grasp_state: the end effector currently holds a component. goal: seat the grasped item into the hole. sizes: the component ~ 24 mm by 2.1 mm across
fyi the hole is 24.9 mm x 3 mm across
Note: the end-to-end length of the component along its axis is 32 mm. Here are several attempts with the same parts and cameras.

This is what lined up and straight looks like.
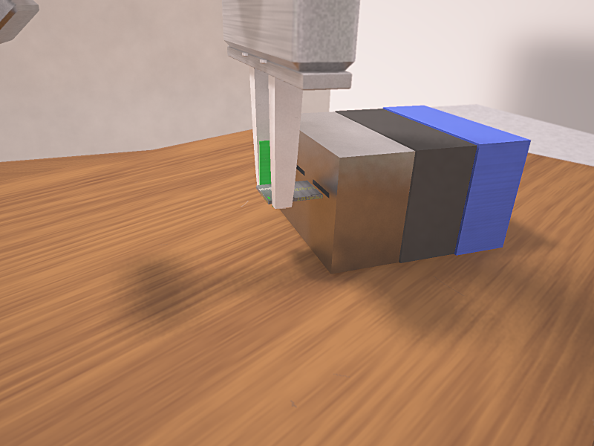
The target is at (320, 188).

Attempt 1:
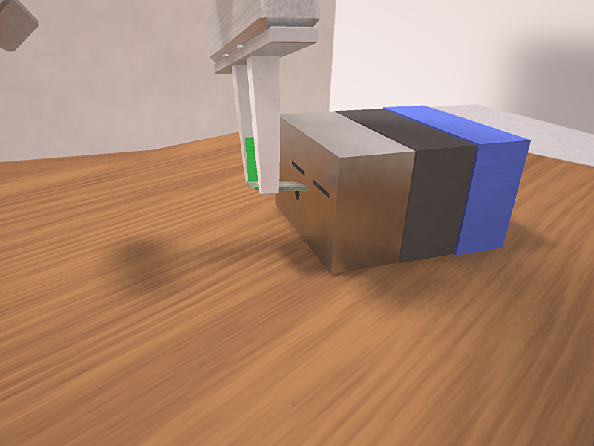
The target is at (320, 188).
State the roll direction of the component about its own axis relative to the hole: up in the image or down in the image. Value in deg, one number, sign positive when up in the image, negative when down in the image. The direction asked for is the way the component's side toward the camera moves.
12.1

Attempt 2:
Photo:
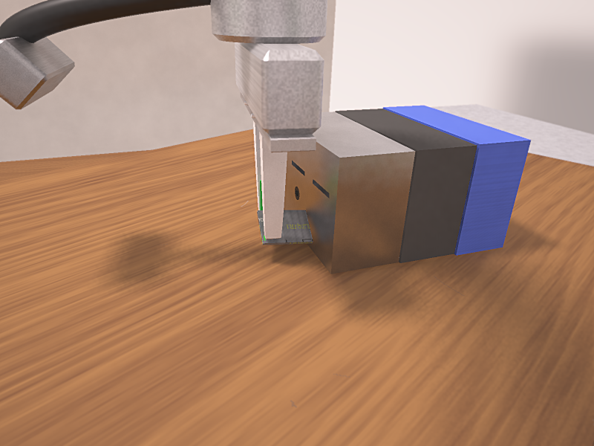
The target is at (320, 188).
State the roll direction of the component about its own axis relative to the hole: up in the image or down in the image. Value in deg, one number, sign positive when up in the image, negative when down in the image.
-31.3

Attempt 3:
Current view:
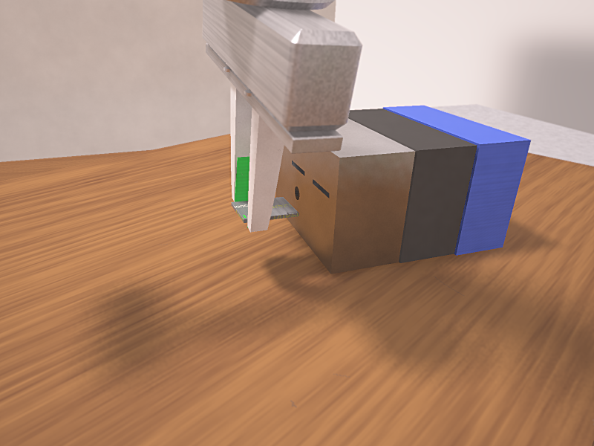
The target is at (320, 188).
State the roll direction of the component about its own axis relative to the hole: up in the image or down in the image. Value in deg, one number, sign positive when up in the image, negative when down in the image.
-0.5

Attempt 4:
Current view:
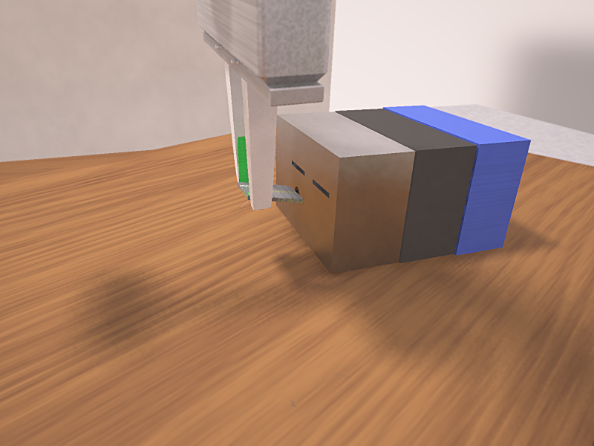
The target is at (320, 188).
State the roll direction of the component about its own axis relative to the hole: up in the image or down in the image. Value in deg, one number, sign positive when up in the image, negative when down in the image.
2.0

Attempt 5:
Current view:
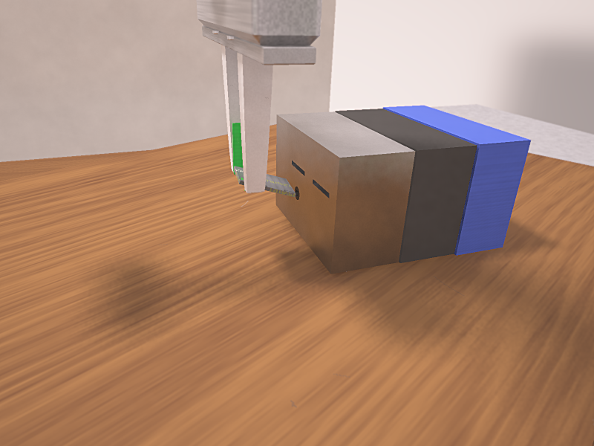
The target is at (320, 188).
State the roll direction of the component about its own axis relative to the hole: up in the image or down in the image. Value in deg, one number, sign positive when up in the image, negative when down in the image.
-1.0

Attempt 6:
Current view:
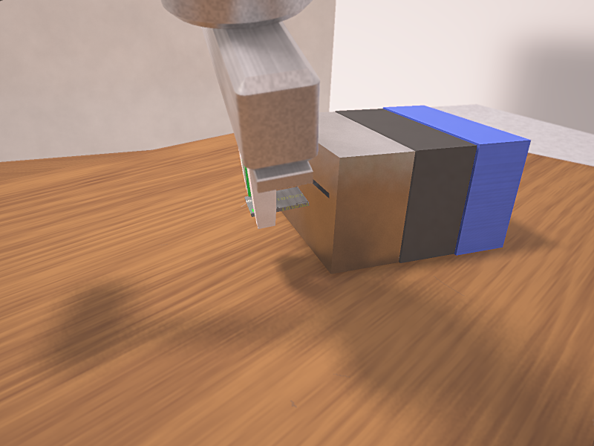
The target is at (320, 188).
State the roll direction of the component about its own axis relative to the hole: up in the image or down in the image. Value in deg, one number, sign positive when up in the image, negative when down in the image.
0.7

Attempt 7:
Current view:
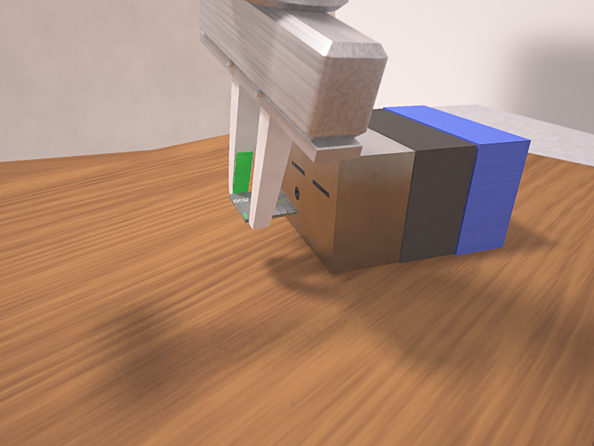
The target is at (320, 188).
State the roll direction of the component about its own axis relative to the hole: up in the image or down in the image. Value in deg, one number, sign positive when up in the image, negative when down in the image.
-13.8
